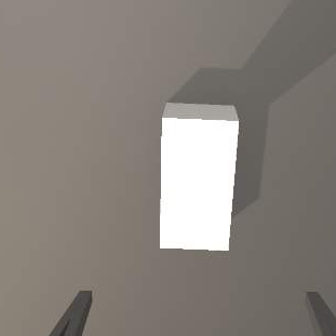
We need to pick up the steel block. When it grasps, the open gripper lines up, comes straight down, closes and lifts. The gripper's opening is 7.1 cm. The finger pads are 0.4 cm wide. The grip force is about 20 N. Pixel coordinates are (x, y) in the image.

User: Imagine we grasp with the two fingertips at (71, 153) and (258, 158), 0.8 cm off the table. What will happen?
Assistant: It's held firmly, and lifts cleanly.
